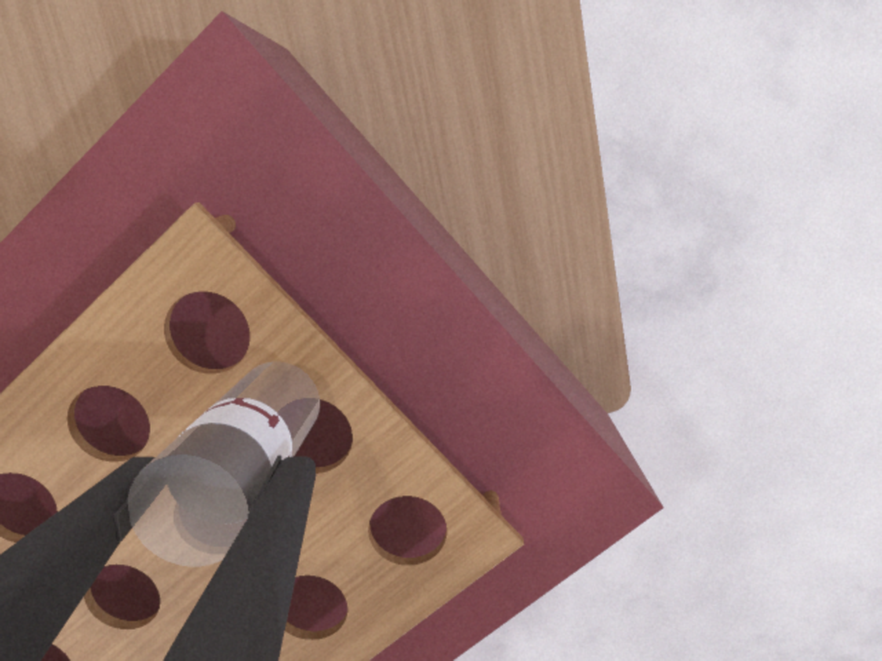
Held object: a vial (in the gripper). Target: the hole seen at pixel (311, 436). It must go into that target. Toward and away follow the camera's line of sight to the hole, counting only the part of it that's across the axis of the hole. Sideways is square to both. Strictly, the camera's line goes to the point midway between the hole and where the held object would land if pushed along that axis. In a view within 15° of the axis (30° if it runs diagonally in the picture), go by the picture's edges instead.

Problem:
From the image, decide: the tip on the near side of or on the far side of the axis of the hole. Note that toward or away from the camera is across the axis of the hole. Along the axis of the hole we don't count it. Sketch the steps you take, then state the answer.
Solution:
Tip at (280, 399), hole at (311, 436)
Gap along the axis ≈ 12.7 mm
Pushed straight in, it lands at (291, 381)
Its miss has a component of 40.1 px to the near side
Scale that way ≈ 3.55 px/mm
Offset = 40.1 / 3.55 = 11.3 mm
Final answer: near side

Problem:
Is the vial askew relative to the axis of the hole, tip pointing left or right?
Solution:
right

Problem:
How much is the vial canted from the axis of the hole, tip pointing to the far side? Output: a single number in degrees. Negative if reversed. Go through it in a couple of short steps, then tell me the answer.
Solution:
Tip at (280, 399)
50 mm back along its center line: (199, 497)
If it were straight, that would be at (209, 510)
The difference has a component of 7.6 px to the near side
At about 5.26 px/mm, that's 7.6 / 5.26 = 1.4 mm
Its rear end leans asin(1.4 / 50) = 2° that way, so its tip points to the far side
Final answer: +2
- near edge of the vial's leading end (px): (296, 369)
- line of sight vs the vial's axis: 24°
